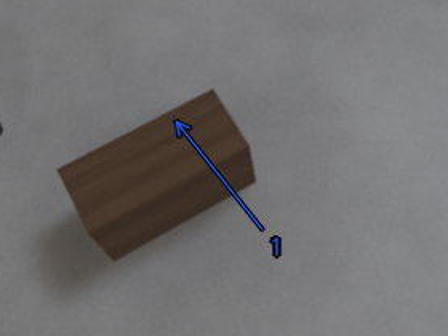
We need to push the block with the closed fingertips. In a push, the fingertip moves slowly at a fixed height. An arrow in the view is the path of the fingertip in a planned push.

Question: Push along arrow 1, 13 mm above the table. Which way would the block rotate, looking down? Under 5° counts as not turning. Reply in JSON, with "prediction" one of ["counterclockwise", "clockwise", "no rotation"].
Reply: {"prediction": "counterclockwise"}

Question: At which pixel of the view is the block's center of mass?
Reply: (162, 176)

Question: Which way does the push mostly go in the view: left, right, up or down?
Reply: up

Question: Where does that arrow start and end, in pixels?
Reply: From (261, 229) to (176, 121)
